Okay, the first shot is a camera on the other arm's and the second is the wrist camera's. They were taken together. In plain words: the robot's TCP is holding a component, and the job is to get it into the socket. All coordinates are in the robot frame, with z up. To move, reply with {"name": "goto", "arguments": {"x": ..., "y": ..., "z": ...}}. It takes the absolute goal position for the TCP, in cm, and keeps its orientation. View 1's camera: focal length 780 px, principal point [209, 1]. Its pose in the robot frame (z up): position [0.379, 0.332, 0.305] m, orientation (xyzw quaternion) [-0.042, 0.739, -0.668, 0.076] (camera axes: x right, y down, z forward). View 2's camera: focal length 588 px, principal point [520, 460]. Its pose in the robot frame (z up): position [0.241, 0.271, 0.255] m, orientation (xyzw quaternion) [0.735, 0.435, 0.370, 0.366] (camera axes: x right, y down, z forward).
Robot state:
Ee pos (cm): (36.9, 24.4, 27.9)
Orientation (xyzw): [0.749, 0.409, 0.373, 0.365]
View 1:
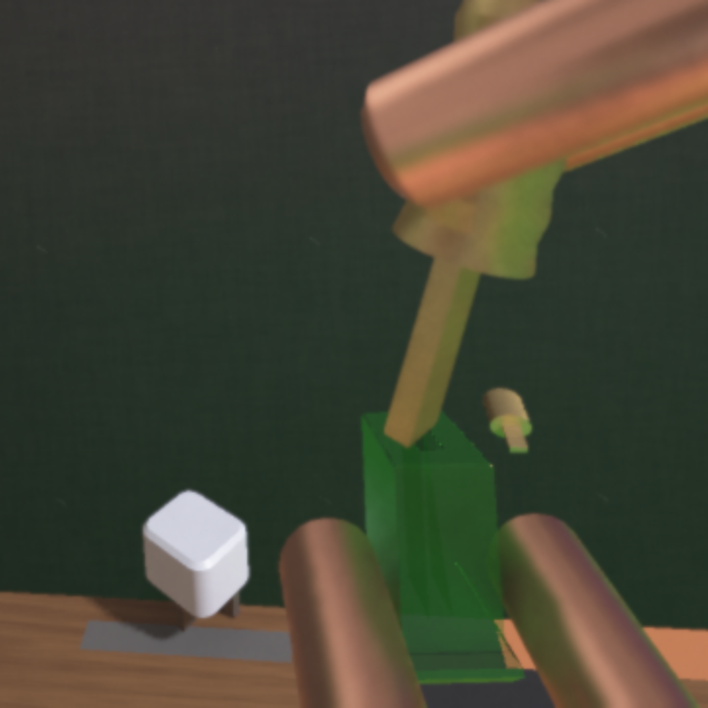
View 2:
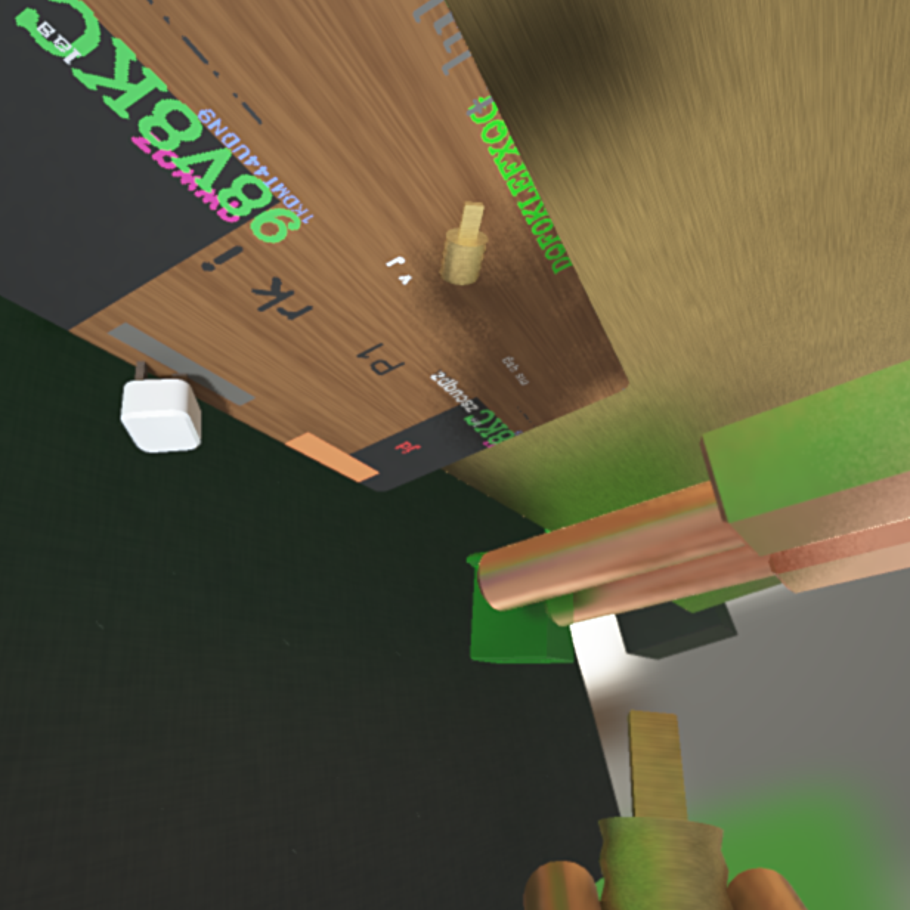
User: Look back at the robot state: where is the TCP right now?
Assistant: (36.9, 24.4, 27.9)
